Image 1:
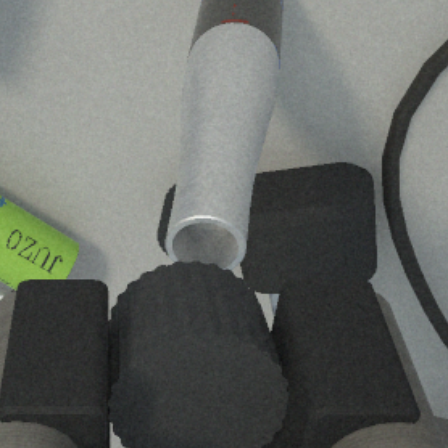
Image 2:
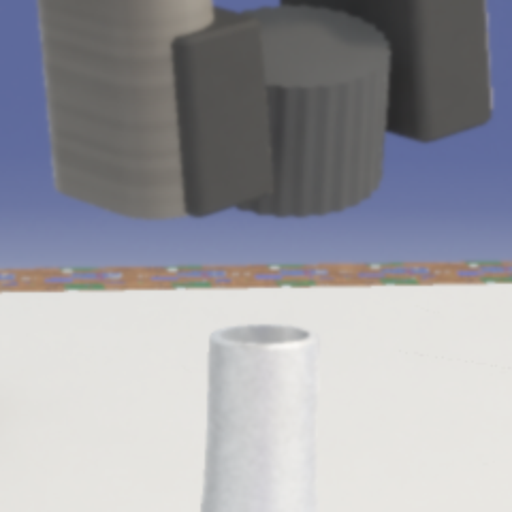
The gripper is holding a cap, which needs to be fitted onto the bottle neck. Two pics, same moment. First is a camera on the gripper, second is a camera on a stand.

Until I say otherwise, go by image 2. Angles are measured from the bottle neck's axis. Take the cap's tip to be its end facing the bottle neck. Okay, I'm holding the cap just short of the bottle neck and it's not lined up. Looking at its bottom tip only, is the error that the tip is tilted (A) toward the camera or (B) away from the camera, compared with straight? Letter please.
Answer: B
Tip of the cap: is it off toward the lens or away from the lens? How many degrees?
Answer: Away from the lens, 20°
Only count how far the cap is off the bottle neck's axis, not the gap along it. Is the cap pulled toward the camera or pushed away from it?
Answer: pulled
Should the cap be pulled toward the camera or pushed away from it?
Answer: pushed
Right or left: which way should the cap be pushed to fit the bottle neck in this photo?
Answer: It should be pushed to the left.
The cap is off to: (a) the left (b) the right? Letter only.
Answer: b
